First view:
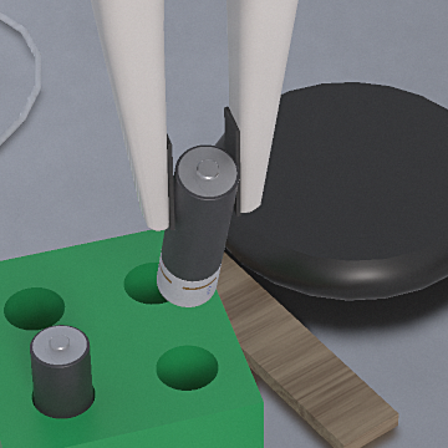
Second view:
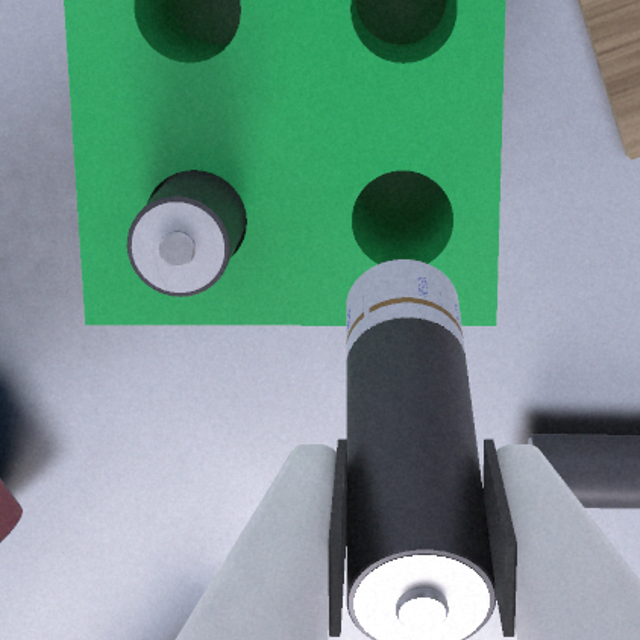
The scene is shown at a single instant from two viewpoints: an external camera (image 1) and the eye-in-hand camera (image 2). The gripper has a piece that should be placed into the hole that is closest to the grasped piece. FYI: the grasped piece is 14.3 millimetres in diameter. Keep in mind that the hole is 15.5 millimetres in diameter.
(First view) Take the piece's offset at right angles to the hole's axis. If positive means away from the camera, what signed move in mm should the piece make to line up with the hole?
+3.6 mm
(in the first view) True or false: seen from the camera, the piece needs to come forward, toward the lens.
False
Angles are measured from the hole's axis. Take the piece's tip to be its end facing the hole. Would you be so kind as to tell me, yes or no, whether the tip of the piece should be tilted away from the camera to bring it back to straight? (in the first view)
No
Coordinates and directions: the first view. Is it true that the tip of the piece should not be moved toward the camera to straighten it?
No
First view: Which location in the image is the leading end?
(186, 281)
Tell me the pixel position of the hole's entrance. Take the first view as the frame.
(187, 367)
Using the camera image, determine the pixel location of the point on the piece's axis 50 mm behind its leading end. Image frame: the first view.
(207, 171)
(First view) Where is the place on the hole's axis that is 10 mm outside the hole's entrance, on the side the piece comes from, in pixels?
(186, 339)
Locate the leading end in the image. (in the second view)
(402, 305)
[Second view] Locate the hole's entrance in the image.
(402, 220)
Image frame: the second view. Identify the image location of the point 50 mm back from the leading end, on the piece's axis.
(421, 603)
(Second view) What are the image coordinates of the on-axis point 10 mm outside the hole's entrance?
(403, 236)
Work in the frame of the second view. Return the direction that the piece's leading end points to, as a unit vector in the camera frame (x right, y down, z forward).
[-0.02, -0.57, 0.82]
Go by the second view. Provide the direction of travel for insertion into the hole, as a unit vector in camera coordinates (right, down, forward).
[0.00, -0.28, 0.96]
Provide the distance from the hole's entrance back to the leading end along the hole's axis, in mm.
33.2 mm
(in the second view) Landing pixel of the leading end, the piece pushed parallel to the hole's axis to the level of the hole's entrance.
(399, 244)
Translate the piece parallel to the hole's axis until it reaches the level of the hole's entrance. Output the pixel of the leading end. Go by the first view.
(189, 378)
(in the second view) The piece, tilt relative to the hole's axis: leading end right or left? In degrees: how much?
Left, 1°
